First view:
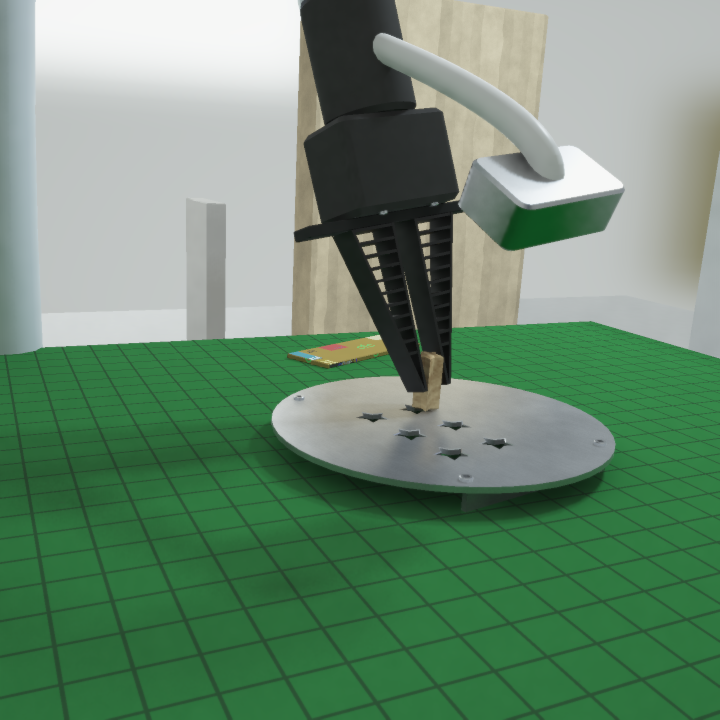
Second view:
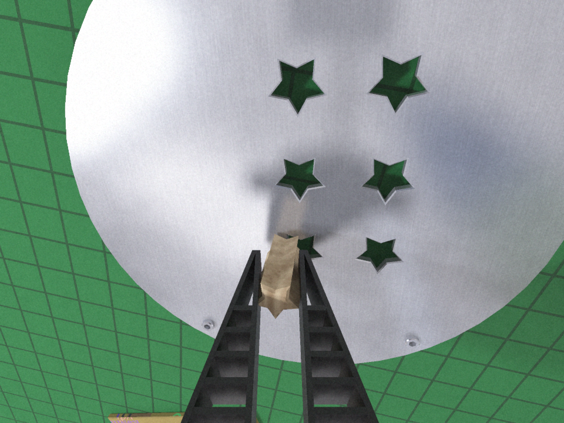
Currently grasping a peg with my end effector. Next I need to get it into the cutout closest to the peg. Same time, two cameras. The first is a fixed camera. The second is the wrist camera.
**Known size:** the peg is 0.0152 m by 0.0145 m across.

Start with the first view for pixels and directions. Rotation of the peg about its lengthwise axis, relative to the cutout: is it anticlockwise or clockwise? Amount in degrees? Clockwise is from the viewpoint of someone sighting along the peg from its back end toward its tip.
Clockwise, 3°

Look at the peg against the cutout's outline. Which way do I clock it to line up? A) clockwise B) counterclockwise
B

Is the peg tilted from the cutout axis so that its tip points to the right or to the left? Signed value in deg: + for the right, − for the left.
-1

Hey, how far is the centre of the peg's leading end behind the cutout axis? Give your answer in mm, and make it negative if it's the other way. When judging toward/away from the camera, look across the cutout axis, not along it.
+3

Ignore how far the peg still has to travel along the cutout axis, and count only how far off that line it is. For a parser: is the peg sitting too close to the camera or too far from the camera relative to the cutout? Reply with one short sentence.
It is too far from the camera.

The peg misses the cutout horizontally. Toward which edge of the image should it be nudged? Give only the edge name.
left

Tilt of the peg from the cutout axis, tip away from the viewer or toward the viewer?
Away

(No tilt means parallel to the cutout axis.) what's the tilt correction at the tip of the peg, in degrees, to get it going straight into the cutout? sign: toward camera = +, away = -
+2°
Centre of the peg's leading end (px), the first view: [425, 407]
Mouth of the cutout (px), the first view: [415, 408]
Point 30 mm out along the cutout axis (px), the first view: [419, 357]
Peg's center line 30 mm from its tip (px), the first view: [429, 357]
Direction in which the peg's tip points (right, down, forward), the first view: [-0.06, 0.95, 0.29]
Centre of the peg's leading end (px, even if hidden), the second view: [286, 247]
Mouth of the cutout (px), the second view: [300, 250]
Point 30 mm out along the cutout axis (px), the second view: [292, 305]
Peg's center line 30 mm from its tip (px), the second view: [275, 298]
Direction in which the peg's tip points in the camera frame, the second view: [0.13, -0.45, 0.88]
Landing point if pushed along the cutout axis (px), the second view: [286, 246]
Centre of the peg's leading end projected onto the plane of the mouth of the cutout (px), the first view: [425, 408]
